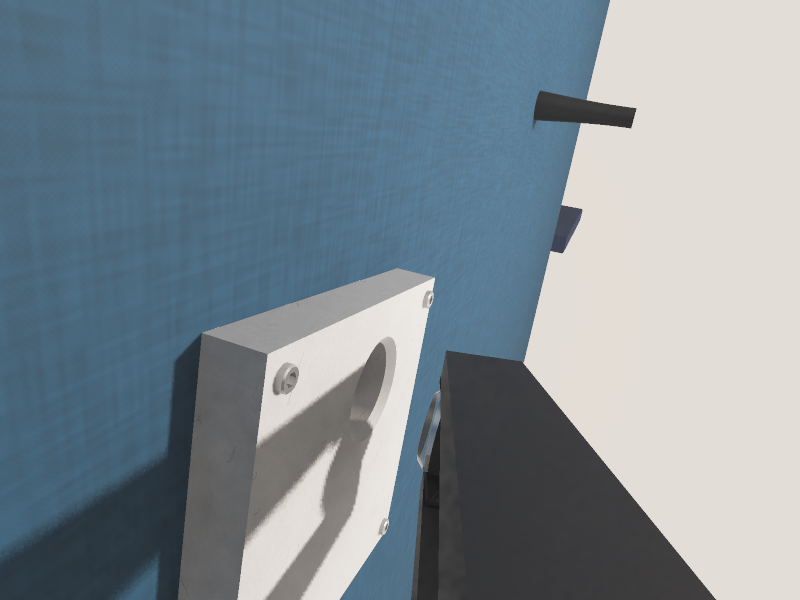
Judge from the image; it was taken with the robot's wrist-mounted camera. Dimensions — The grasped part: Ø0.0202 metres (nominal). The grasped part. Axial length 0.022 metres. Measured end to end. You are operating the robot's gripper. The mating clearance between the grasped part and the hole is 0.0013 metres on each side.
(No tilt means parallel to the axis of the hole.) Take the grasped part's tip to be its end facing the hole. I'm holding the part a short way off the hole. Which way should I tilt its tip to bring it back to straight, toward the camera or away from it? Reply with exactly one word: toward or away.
away
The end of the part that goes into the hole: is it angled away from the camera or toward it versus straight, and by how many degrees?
Toward the camera, 6°
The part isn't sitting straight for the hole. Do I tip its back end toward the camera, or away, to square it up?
Toward
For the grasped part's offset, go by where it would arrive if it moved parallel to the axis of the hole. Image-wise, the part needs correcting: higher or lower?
Higher
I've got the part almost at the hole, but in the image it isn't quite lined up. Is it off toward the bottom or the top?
bottom
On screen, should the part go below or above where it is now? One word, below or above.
above
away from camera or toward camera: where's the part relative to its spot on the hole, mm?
away from camera, 2.1 mm
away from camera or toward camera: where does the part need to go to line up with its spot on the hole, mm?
toward camera, 2.1 mm
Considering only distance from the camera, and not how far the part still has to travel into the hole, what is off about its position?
It is too far from the camera
